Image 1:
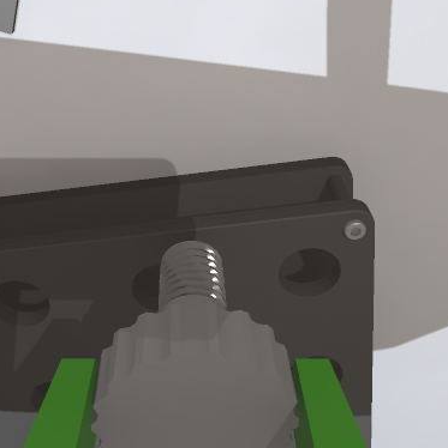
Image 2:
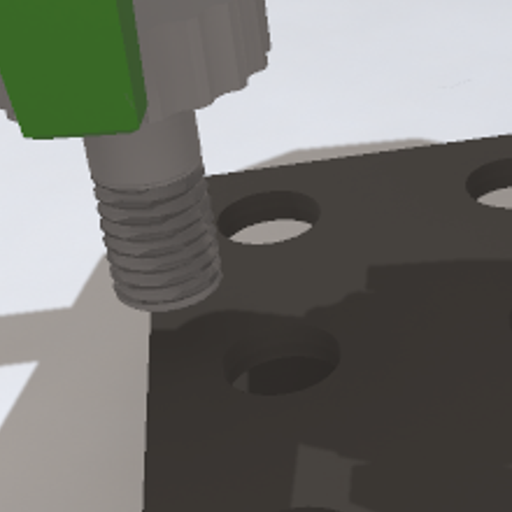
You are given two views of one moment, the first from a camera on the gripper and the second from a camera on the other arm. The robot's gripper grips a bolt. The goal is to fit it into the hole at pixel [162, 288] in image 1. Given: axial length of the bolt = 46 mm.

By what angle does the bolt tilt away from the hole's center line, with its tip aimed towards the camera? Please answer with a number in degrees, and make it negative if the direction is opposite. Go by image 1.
0
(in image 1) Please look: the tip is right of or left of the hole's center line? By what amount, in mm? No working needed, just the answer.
7.5 mm right
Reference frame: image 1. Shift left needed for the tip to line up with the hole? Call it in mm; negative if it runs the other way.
7.5
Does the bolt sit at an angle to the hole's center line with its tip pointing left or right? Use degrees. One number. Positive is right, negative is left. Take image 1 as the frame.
-1
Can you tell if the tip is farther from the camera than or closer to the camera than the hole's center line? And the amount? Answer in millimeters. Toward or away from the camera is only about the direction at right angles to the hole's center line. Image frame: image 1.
16.3 mm closer
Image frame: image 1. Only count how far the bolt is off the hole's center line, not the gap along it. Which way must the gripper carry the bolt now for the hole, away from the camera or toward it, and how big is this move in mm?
Away from the camera, 16.3 mm.
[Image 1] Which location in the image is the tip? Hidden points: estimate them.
(191, 263)
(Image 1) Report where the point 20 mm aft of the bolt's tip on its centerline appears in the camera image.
(192, 321)
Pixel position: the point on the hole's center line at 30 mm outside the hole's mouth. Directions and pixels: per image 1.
(155, 375)
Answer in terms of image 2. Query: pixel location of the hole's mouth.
(281, 358)
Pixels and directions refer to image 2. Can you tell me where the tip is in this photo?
(169, 285)
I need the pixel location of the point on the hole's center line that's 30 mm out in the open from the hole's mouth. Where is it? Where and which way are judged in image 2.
(250, 173)
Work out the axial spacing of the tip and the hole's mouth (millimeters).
8.4
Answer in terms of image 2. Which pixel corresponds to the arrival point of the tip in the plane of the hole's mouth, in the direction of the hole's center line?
(179, 333)
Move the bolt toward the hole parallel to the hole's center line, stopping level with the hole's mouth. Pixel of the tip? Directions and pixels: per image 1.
(191, 243)
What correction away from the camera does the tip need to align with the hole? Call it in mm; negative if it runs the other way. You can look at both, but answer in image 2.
-11.6
